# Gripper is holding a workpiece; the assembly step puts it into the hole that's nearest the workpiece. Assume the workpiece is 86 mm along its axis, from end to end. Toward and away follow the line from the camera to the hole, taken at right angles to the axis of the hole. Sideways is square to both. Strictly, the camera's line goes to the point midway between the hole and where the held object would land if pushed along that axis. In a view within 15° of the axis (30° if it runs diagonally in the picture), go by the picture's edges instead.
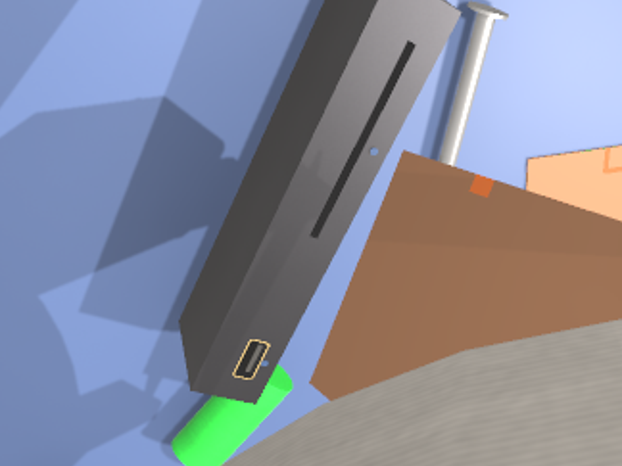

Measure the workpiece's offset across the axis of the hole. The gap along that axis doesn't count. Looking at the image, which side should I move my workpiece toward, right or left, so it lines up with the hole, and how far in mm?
Right, 15.1 mm
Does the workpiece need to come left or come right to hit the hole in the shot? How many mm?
Right, 15.1 mm
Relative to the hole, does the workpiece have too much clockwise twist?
Yes.
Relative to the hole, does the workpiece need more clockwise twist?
No.
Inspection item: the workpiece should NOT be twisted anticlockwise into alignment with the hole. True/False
False
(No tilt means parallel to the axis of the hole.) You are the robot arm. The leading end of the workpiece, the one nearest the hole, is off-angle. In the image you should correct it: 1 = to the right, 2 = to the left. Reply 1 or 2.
1
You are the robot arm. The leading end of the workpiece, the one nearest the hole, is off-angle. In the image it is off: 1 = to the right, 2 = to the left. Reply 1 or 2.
2
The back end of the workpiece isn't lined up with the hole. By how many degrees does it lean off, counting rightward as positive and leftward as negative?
+18°
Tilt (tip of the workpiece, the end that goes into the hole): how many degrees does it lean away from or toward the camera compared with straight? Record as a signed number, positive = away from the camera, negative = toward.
4°
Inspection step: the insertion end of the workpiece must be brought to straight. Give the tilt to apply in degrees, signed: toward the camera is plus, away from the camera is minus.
4°
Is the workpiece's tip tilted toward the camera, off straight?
No.
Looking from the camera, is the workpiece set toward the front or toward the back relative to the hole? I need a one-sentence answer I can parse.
It is set toward the back.
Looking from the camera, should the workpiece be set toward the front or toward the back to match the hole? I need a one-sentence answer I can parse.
It should be set toward the front.
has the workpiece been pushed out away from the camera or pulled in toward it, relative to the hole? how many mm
pushed out away from the camera, 3.7 mm
